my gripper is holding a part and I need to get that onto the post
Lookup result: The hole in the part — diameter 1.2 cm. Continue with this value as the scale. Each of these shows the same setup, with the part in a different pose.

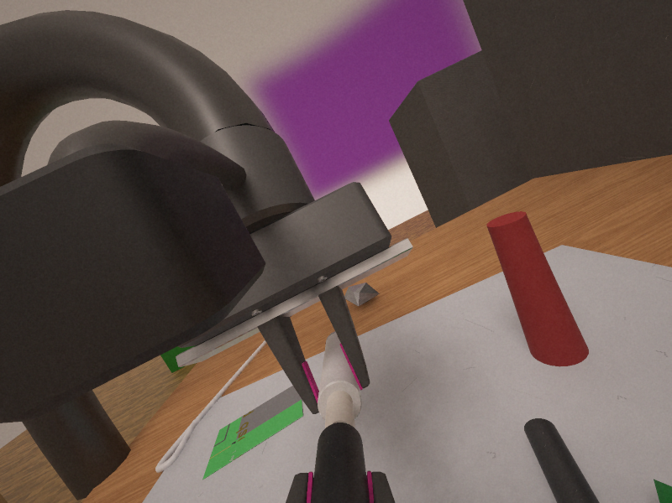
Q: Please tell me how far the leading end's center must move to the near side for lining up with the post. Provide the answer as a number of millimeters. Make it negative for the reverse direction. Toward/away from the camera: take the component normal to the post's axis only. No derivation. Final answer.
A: 0.0
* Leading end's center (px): (340, 445)
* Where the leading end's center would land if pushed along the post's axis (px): (339, 433)
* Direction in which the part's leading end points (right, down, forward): [-0.01, 0.06, 1.00]

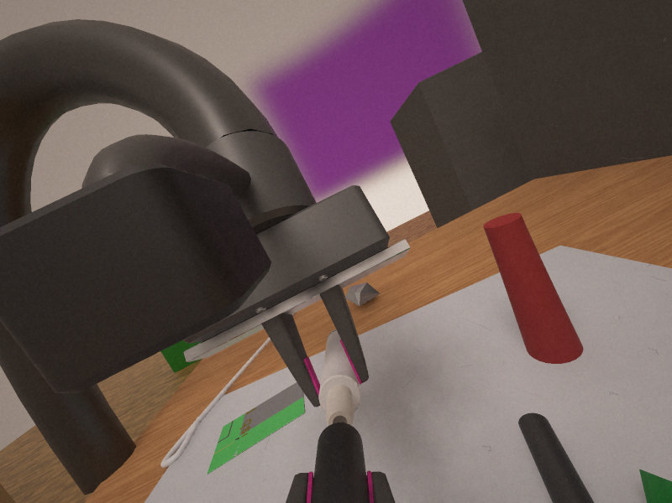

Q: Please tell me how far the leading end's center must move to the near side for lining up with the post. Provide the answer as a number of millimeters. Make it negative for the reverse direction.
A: 0.0
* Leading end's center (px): (340, 445)
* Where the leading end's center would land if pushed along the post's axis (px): (340, 423)
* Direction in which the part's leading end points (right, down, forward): [-0.01, 0.06, 1.00]

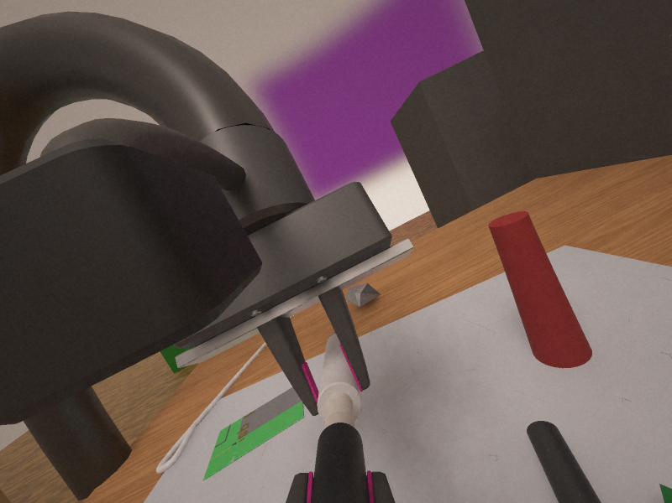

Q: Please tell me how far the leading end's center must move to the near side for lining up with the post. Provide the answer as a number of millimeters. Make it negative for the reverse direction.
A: 0.0
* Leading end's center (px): (340, 445)
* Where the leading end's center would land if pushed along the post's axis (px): (340, 435)
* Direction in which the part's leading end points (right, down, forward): [-0.01, 0.06, 1.00]

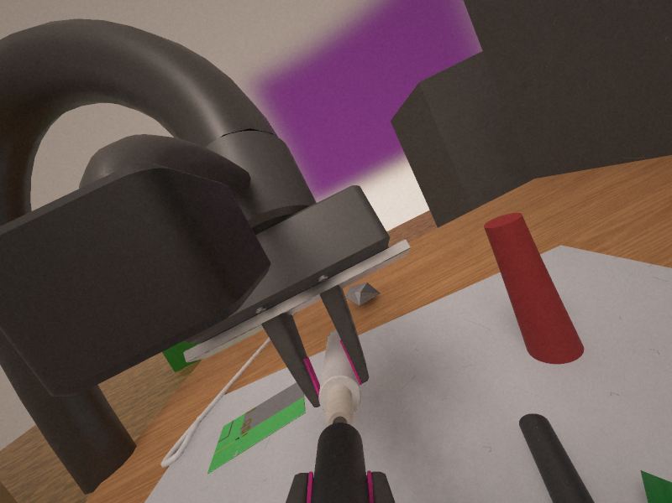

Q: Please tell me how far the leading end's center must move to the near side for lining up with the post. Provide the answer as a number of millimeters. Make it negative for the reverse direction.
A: -0.1
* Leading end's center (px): (340, 445)
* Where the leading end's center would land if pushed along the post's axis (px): (340, 423)
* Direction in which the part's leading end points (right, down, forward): [-0.01, 0.06, 1.00]

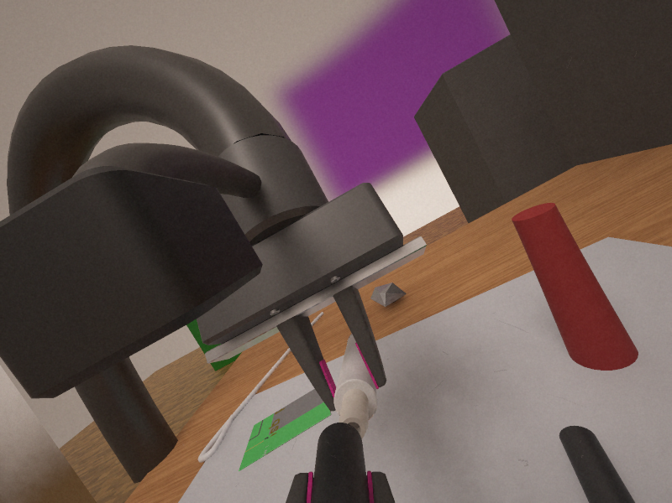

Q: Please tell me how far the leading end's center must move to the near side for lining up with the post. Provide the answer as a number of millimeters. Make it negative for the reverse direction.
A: +0.5
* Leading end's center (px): (340, 445)
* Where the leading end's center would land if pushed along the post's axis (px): (342, 429)
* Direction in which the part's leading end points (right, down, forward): [-0.01, 0.06, 1.00]

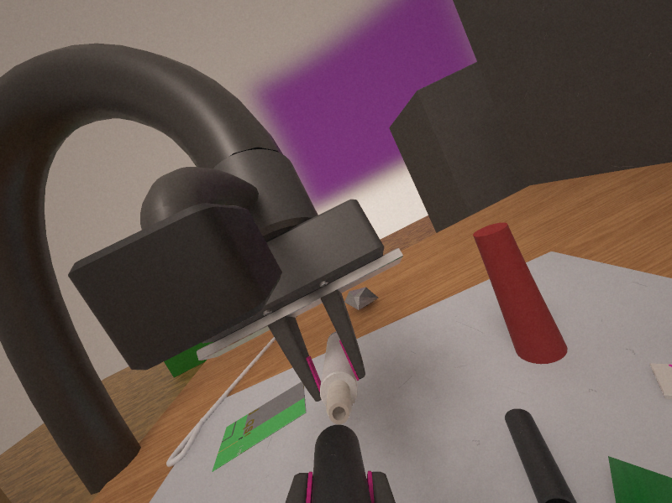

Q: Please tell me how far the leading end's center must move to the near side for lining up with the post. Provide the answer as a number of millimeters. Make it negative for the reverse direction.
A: -2.4
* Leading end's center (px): (337, 448)
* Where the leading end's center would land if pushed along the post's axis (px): (337, 407)
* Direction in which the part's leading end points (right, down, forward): [-0.07, 0.13, 0.99]

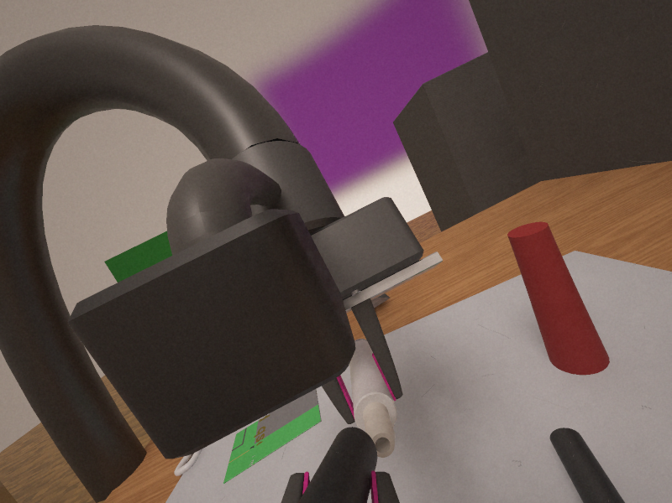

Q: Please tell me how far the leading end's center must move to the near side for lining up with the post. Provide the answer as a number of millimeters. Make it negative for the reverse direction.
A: -6.7
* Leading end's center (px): (354, 451)
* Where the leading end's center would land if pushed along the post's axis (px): (353, 431)
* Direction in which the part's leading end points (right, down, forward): [0.27, 0.18, 0.94]

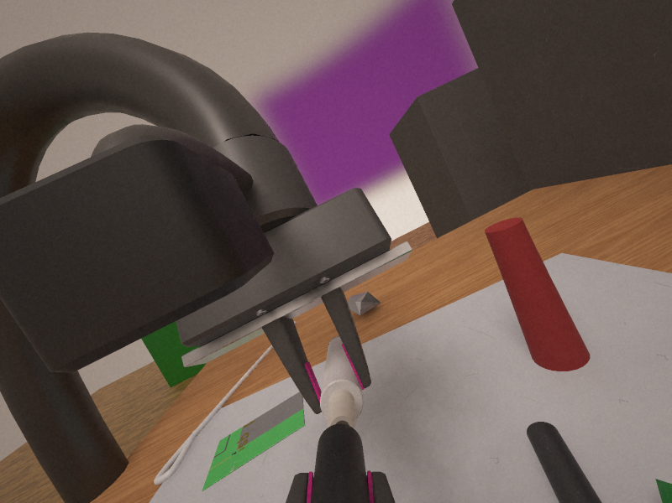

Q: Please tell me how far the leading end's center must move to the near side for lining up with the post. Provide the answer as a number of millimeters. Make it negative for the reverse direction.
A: +1.4
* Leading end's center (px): (340, 447)
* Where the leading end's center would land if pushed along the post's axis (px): (340, 432)
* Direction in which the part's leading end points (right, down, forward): [-0.01, 0.10, 0.99]
